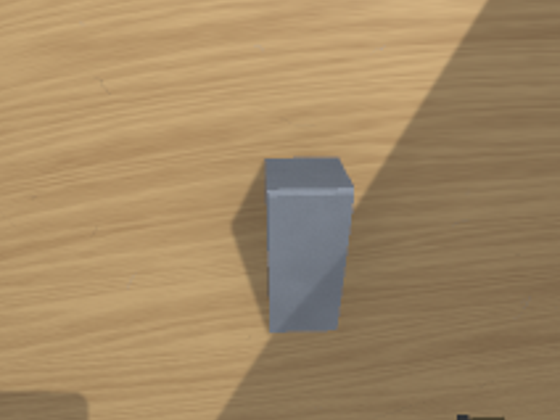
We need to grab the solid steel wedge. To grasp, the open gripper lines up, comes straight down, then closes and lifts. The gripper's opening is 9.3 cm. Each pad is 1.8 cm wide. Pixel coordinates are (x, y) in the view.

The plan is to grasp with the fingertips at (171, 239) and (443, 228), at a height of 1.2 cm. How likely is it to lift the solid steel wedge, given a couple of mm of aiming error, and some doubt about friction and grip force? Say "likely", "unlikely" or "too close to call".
likely
